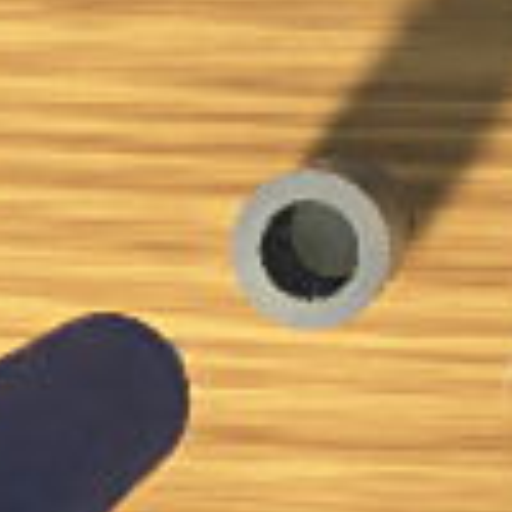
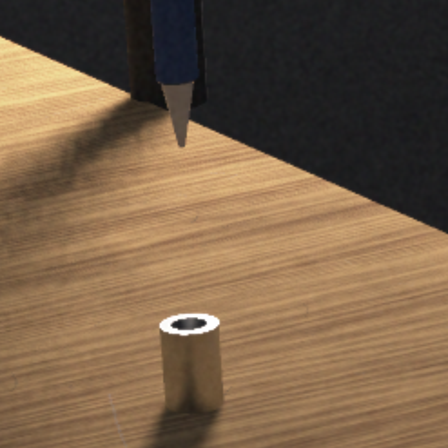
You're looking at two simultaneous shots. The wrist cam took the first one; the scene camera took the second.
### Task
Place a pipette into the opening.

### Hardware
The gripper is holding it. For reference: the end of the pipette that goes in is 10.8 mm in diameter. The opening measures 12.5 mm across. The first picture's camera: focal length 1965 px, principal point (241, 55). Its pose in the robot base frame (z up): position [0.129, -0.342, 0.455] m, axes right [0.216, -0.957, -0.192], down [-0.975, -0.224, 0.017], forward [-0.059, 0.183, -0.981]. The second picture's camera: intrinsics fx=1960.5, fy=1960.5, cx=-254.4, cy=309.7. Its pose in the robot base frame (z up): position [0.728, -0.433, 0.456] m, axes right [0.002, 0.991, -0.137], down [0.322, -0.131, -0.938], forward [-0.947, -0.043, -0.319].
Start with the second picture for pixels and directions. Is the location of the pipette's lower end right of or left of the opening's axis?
right
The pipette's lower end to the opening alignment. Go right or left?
left
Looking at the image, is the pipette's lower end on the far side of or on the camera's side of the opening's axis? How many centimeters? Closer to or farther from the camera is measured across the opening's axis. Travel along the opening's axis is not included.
far side, 0.31 cm
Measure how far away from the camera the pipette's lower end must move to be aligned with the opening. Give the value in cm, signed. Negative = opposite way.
-0.31
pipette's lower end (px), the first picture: (173, 349)
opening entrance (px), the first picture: (309, 250)
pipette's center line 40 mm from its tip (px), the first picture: (49, 438)
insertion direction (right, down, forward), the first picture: [0.19, -0.02, 0.98]
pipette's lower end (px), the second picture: (182, 146)
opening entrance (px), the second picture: (189, 323)
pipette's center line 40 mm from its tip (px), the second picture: (173, 29)
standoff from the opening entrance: 6.19 cm
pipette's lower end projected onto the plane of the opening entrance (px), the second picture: (193, 320)
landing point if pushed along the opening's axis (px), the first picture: (286, 267)
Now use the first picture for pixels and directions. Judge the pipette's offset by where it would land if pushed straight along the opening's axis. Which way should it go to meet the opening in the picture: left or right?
Right
